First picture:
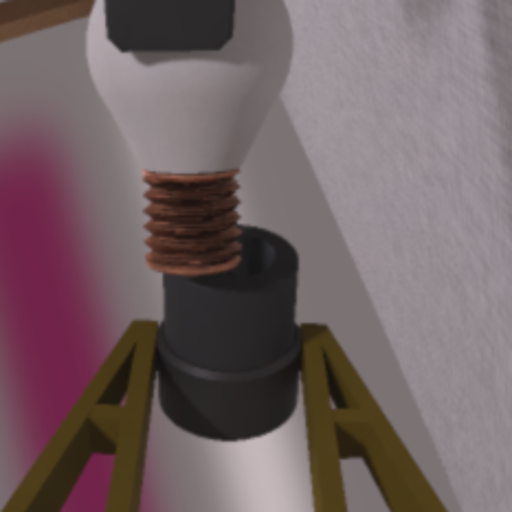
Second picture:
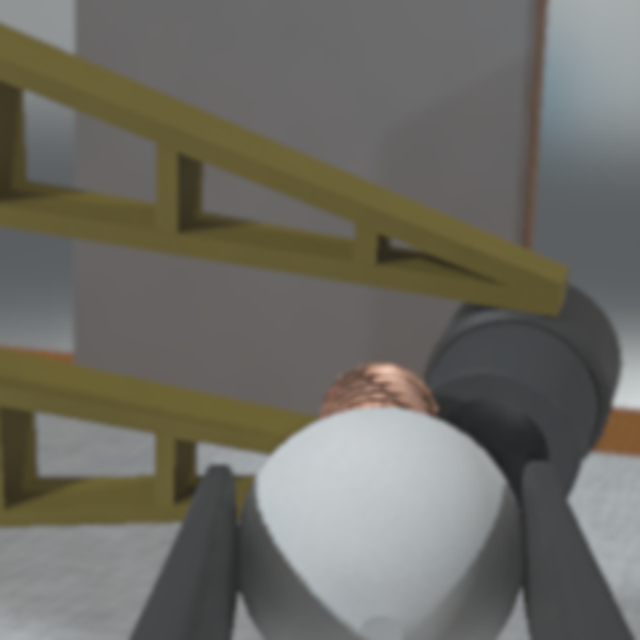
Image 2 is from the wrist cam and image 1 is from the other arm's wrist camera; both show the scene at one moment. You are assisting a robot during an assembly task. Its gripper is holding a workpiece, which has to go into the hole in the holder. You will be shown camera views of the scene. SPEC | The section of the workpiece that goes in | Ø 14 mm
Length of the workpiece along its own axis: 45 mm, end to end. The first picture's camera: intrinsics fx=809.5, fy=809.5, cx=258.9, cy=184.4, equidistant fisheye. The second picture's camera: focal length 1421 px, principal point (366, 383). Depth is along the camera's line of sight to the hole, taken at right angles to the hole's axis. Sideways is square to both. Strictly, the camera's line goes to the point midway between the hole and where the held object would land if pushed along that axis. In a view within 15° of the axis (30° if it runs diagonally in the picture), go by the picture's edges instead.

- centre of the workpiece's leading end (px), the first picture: (193, 263)
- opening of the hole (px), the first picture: (230, 254)
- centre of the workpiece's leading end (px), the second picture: (378, 414)
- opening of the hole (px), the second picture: (490, 452)
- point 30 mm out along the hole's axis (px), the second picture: (431, 585)
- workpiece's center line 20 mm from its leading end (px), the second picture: (379, 497)
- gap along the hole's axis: 6 mm
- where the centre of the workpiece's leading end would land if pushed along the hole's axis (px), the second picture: (391, 394)
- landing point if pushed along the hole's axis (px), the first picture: (193, 297)

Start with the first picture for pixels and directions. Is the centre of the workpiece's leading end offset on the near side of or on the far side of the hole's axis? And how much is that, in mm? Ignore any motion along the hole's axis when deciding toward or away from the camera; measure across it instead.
near side, 13 mm

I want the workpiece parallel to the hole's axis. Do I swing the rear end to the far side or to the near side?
near side

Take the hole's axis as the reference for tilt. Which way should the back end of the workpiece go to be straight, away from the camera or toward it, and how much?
Toward the camera, 15.9 degrees.

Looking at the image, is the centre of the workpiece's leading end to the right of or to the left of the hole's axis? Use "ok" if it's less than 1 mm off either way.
left

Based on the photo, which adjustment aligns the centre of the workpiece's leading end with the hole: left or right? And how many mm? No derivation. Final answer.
right, 6 mm

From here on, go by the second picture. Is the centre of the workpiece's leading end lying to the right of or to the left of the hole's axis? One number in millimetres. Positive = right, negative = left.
-14

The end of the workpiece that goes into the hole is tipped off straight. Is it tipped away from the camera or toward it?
away
